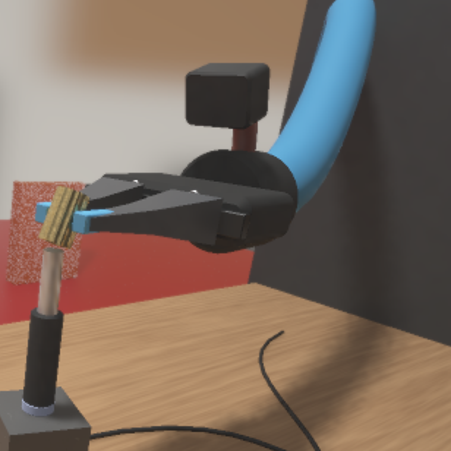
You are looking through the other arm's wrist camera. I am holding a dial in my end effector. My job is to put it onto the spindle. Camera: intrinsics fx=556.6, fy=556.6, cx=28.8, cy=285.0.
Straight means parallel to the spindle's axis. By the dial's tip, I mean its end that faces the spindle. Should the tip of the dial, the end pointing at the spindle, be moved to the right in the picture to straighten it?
Yes
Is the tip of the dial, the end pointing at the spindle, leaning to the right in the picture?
No
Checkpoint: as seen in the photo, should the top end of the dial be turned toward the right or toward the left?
left
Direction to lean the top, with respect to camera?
Toward the camera.
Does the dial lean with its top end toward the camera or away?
away
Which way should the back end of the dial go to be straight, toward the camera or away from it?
Toward the camera, by 16°.
